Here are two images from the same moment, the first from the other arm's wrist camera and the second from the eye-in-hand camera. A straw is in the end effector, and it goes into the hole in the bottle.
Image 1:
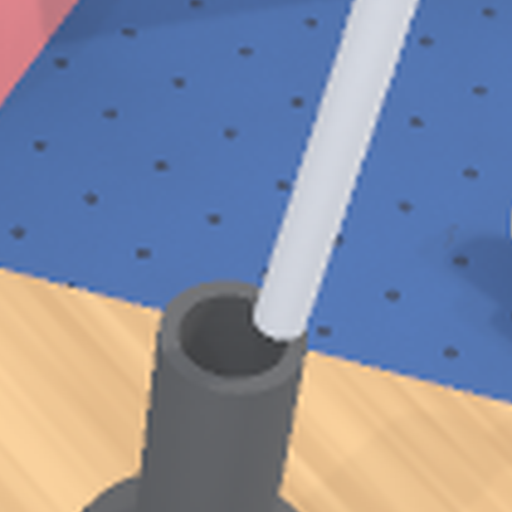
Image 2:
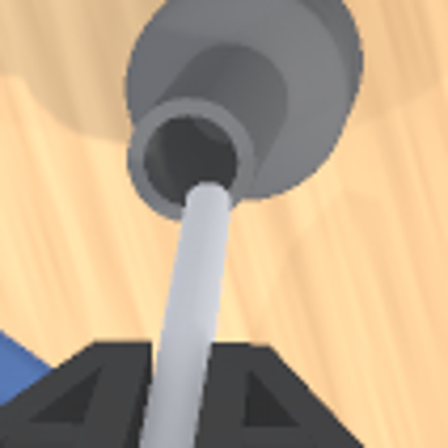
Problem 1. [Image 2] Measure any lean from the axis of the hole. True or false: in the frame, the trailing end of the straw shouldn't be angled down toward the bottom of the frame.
True
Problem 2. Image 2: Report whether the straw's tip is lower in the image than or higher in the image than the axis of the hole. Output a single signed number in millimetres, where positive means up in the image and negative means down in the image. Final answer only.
-3.3
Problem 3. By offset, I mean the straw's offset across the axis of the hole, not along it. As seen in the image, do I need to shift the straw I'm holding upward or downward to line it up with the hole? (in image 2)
upward
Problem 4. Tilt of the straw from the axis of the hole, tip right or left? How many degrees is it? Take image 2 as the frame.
Left, 6.0°
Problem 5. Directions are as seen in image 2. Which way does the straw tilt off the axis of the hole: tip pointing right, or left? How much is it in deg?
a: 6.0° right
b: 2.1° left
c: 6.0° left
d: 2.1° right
c
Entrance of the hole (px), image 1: (232, 336)
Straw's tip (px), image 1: (279, 319)
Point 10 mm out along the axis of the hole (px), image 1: (244, 260)
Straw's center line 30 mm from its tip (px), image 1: (362, 72)
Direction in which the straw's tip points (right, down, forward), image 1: [-0.20, 0.63, 0.75]
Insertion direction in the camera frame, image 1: [-0.09, 0.63, 0.77]
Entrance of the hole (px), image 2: (190, 161)
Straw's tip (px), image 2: (208, 204)
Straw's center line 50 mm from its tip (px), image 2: (182, 376)
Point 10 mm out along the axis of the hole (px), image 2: (175, 184)
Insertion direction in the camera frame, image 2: [0.08, -0.24, 0.97]
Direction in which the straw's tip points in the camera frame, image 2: [-0.03, -0.27, 0.96]
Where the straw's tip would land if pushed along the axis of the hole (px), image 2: (215, 192)
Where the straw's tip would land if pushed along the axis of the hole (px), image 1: (273, 356)
